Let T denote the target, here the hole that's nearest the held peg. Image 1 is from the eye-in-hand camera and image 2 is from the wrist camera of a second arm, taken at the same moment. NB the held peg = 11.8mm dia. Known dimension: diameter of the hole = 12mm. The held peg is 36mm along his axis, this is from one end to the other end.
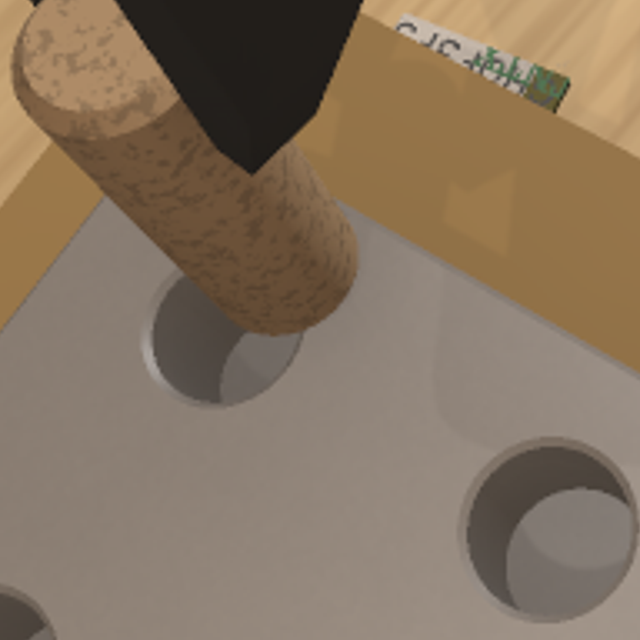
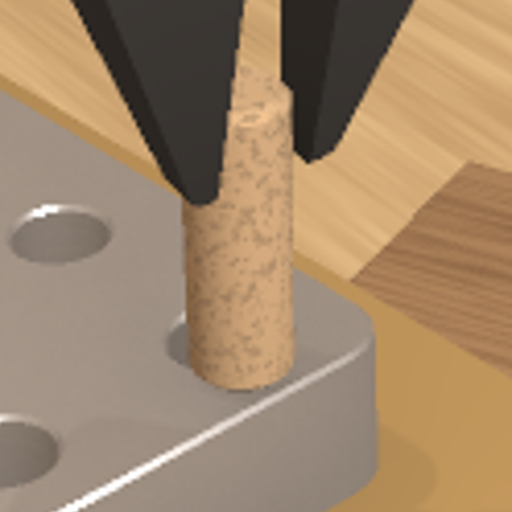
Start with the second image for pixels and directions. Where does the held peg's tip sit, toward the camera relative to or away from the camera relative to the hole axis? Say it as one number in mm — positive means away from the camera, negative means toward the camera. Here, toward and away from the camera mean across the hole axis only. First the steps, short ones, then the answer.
The second image: tip at (241, 365), hole at (219, 337)
The first image: tip at (289, 269), hole at (223, 325)
Let g be the gap along the axis, d the offset away from the second image's camera, and s the offset to the right in the second image
s ≈ 2.2 mm
In the second image it looks -3.3 mm out along the axis: 0.82 g + 0.58 d = -3.3
In the first image it looks -6.5 mm across the axis (down is positive): 0.87 d - 0.5 s = -6.5
Solving: g = 0.4 mm, d = -6.2 mm
Final answer: -6.2

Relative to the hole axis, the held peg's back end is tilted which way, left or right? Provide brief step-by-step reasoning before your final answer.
Tip at (241, 365)
30 mm back along its center line: (235, 138)
If it were straight, that would be at (226, 135)
The difference has a component of 8.7 px right
At about 9.57 px/mm, that's 8.7 / 9.57 = 0.9 mm
Its back end leans asin(0.9 / 30) = 2° that way, so its tip points left
Final answer: right

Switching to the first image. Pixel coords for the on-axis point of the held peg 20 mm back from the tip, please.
(199, 159)

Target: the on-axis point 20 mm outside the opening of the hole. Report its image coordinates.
(117, 234)

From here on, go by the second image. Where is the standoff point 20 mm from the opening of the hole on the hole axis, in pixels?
(209, 189)

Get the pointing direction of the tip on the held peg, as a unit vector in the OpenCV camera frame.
[0.03, 0.79, 0.61]

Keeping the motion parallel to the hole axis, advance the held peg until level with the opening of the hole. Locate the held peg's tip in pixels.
(241, 367)

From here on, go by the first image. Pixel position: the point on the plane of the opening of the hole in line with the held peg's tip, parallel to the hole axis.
(290, 270)
